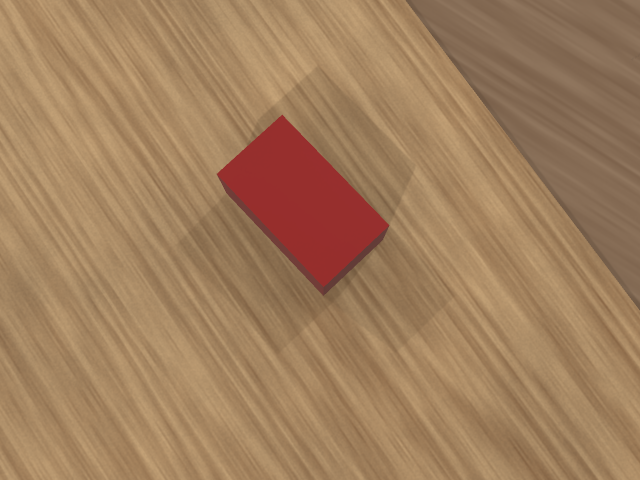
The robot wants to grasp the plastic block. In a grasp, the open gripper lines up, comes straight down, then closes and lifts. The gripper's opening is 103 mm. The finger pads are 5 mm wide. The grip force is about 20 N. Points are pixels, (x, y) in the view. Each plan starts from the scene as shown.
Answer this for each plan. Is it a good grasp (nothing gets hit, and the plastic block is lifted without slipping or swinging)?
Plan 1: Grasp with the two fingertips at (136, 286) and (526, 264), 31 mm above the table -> No.
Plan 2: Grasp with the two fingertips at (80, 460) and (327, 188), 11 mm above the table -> No.
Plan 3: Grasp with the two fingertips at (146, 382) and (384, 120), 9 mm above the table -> Yes.
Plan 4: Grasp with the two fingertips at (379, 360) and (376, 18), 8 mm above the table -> No.
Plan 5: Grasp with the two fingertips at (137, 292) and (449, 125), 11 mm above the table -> Yes.
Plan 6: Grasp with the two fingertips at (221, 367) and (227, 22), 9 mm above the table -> No.
